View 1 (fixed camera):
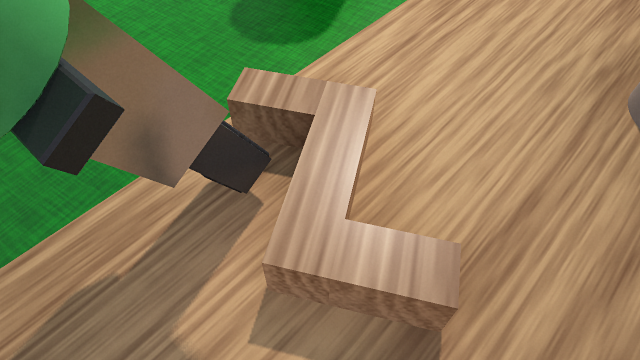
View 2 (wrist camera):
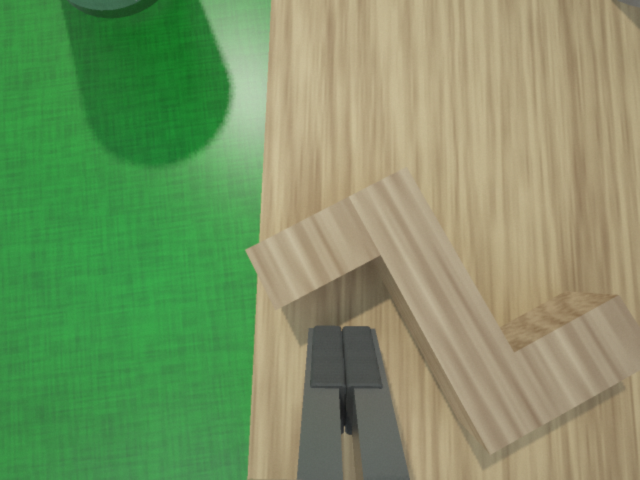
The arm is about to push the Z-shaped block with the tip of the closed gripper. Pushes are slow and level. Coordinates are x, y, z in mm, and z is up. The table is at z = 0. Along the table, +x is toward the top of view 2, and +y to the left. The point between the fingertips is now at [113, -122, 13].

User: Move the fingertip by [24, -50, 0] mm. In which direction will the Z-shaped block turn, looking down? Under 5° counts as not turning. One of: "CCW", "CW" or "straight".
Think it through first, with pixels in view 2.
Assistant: The push goes from [341, 348] to [463, 289].
In view 2, it goes mostly right.
The center of mass is at [433, 300].
The push's line passes through the center of mass.
Pushing right, through the center of mass, slides it with almost no turn.
Answer: straight
